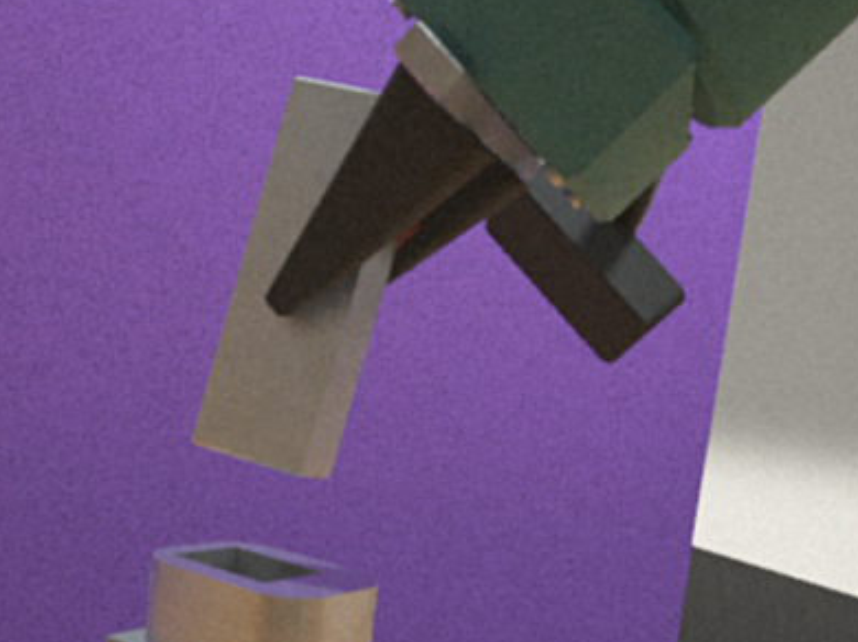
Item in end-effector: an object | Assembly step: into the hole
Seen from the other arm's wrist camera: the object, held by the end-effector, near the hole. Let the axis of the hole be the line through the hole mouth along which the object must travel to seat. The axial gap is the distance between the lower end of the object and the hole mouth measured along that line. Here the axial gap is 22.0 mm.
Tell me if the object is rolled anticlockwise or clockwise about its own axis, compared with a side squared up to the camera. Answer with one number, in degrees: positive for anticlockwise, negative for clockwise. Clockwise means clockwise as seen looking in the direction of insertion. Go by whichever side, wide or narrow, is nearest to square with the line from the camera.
-23

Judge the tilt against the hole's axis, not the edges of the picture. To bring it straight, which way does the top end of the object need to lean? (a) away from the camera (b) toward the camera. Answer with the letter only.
b

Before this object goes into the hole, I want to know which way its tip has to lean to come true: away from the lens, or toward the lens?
Away from the lens

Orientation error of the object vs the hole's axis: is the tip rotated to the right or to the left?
Left

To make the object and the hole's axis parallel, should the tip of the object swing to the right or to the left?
Right

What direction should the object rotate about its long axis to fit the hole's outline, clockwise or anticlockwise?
Clockwise

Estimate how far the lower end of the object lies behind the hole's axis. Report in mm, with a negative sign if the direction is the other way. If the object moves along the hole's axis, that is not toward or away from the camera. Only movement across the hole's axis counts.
1.3
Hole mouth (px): (248, 563)
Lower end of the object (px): (261, 462)
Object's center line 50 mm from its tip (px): (326, 236)
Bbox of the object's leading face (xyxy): [195, 444, 323, 479]
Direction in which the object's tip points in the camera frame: [-0.28, 0.96, 0.04]
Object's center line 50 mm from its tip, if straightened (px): (285, 224)
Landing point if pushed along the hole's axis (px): (251, 562)
